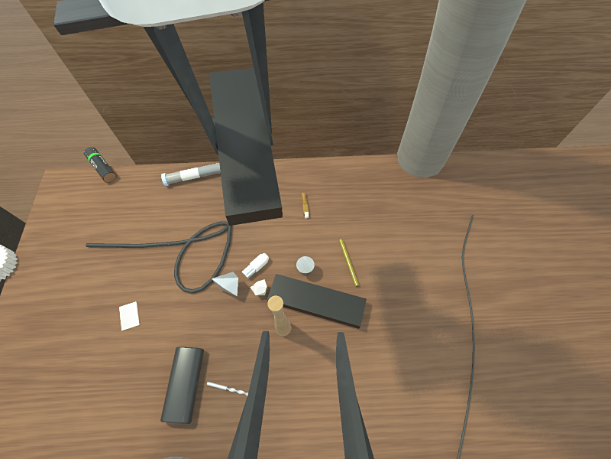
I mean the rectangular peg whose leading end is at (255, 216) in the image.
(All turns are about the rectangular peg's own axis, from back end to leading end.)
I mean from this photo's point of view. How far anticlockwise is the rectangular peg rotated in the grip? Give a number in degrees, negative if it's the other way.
-4.4
